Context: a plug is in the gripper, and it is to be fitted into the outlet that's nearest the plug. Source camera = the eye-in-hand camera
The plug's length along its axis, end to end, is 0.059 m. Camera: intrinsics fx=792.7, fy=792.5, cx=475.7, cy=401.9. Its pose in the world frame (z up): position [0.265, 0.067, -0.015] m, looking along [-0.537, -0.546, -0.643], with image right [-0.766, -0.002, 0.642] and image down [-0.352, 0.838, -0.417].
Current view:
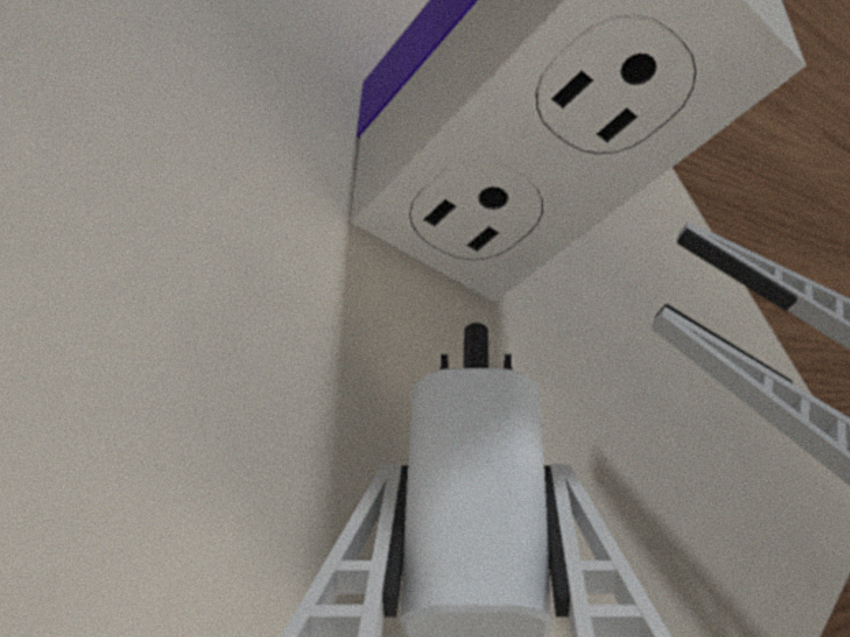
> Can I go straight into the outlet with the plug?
Not yet. Turn the plug 40 degrees clockwise, as seen from its back end. Then slide it straight in.

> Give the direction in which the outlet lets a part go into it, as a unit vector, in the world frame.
[0.00, -1.00, 0.00]

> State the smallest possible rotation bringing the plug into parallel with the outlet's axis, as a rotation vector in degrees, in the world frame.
[0, 0, 0]

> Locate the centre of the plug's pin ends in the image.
[476, 346]

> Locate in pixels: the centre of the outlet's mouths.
[476, 213]

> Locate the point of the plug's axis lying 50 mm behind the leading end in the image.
[476, 590]

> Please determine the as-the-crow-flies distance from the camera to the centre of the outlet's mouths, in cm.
18.3 cm

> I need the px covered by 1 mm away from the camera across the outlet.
3.3

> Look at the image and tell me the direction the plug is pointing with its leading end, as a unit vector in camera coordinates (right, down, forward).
[0.00, -0.84, 0.54]

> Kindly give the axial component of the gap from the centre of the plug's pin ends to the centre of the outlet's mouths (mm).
37.5 mm

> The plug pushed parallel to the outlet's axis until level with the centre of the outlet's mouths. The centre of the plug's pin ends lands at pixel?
[476, 212]

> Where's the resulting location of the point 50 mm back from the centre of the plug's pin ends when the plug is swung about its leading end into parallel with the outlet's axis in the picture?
[476, 590]

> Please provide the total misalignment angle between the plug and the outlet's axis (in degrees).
0 degrees
